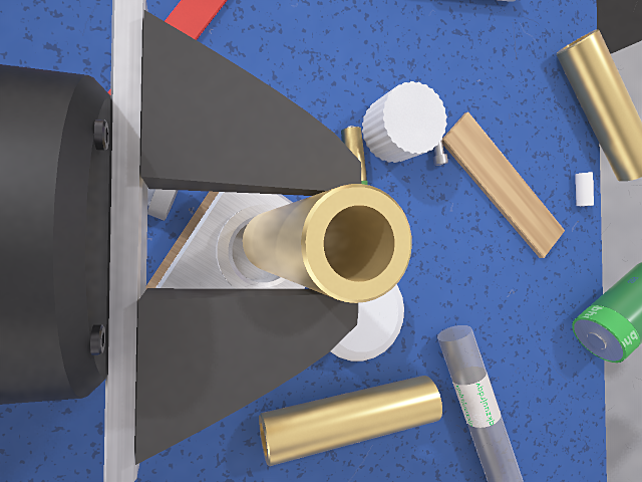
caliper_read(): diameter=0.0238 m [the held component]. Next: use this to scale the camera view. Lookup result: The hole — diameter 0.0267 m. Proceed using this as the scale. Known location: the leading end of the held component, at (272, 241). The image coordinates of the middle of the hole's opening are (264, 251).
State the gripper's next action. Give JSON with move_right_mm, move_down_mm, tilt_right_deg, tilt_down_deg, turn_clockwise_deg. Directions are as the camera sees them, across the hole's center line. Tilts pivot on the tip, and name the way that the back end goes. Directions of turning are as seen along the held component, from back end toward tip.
{"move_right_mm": -1.3, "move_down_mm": 4.1, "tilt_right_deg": 0, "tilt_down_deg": 0, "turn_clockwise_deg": 0}

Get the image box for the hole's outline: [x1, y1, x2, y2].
[232, 219, 295, 282]

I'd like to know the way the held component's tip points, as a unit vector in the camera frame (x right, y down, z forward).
[-0.30, -0.02, 0.96]

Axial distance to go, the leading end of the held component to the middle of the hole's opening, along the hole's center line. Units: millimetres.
Can't tell exactly when looking along the axis: about 0 to 15 mm. A side view would settle it.

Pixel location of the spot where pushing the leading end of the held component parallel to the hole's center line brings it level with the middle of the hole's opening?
(267, 241)
